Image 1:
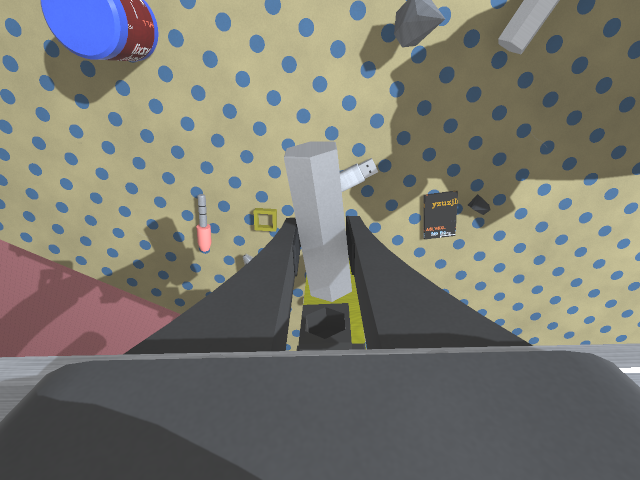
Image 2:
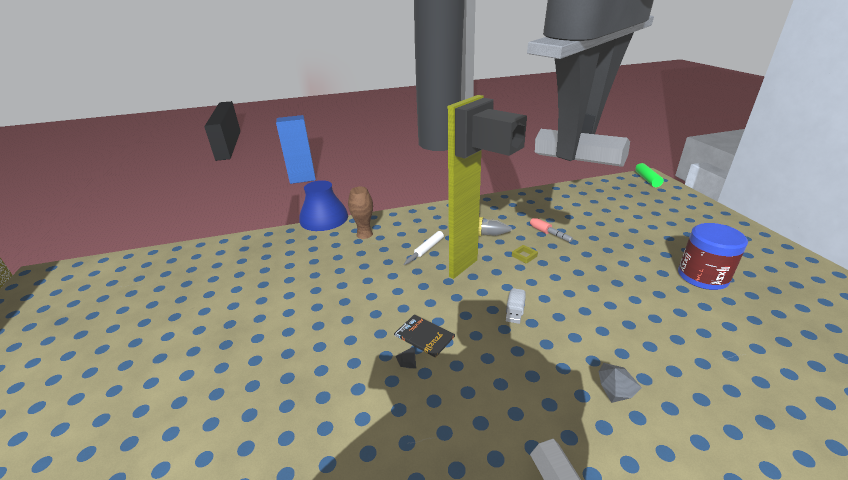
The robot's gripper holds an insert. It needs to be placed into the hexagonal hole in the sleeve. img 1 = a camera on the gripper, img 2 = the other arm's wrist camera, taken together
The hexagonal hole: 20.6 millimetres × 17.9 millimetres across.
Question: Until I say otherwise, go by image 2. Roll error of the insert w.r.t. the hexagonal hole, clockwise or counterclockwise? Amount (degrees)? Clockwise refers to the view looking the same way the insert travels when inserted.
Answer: counterclockwise, 2 degrees

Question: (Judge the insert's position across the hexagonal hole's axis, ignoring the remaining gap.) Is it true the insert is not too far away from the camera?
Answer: Yes

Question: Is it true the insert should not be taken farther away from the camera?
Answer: No

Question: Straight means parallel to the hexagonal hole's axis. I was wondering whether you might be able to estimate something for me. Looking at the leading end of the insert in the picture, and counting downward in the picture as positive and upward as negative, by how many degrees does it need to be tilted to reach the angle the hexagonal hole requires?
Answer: -4°

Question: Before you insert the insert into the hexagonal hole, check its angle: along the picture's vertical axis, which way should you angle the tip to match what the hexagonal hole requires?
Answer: Up

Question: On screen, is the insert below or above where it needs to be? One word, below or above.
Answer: below

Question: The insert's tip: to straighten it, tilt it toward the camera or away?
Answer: Away, by 2°.

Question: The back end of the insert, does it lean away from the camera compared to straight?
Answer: Yes

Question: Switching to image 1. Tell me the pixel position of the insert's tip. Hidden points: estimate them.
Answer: (331, 286)

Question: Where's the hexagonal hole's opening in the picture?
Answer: (325, 322)

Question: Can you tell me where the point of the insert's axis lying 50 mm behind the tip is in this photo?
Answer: (314, 174)

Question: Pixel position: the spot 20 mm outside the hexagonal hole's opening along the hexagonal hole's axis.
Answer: (322, 286)

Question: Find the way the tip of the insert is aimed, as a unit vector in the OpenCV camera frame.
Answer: [0.13, 0.84, 0.52]

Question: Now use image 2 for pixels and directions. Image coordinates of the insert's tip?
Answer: (539, 141)

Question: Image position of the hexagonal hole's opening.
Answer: (518, 135)

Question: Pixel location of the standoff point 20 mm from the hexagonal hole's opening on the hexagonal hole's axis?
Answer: (542, 140)

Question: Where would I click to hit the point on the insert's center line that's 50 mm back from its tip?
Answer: (611, 150)

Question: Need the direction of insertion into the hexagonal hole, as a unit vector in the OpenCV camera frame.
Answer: [-0.75, -0.33, 0.57]

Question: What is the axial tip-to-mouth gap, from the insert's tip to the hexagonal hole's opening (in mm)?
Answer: 20.0 mm

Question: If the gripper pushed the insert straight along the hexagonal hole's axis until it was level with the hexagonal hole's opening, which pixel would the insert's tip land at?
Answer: (515, 136)

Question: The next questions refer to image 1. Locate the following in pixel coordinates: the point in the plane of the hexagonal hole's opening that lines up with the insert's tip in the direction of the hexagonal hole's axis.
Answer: (333, 322)

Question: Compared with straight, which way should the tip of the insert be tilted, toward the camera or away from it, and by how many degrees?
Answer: Toward the camera, 3°
